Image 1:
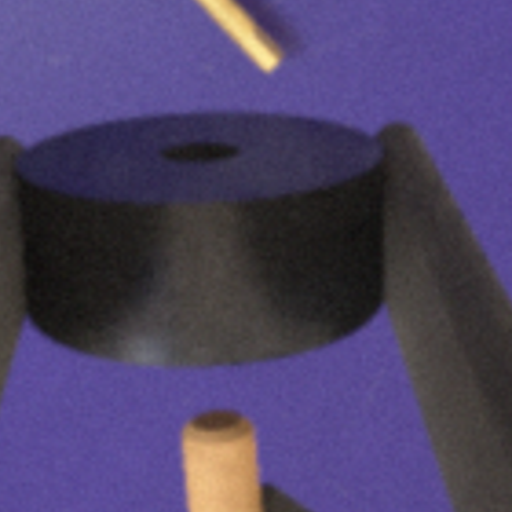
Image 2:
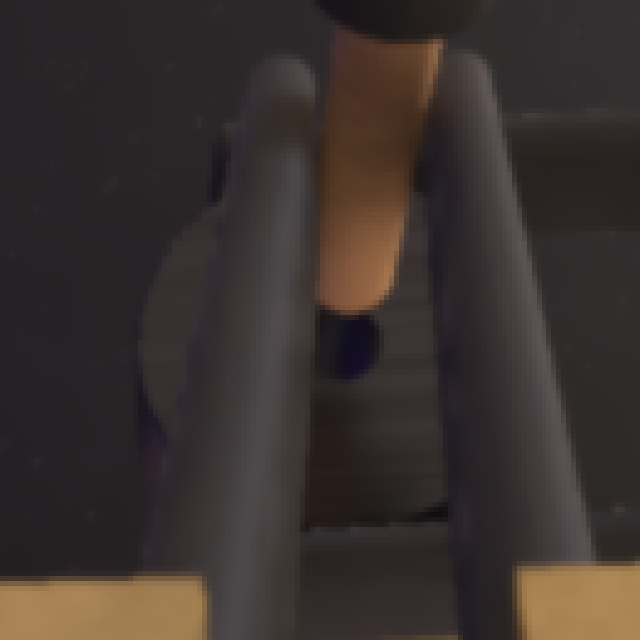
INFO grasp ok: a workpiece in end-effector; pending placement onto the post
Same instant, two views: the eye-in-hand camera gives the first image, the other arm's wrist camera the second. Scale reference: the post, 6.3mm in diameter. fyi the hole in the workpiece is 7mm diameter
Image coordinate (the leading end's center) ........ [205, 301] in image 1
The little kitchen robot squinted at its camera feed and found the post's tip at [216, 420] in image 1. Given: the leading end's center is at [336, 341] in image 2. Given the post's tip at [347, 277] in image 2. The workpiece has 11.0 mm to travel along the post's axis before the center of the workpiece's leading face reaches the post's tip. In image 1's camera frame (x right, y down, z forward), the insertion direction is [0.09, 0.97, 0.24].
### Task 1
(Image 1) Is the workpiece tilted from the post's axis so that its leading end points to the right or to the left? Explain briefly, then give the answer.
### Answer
Leading end at [205, 301]
10 mm back along its center line: [201, 190]
If it were straight, that would be at [195, 190]
The difference has a component of 6.2 px to the right
At about 11.82 px/mm, that's 6.2 / 11.82 = 0.5 mm
Its back end leans asin(0.5 / 10) = 3° that way, so its leading end points to the left
Final answer: left
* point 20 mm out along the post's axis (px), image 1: [196, 201]
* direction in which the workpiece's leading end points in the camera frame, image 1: [0.03, 0.97, 0.24]
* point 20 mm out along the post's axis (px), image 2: [328, 389]
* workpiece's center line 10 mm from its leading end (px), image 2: [328, 399]
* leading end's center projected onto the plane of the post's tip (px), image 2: [347, 277]
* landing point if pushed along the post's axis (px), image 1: [216, 420]
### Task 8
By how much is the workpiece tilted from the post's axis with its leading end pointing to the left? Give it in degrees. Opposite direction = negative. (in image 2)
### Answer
1
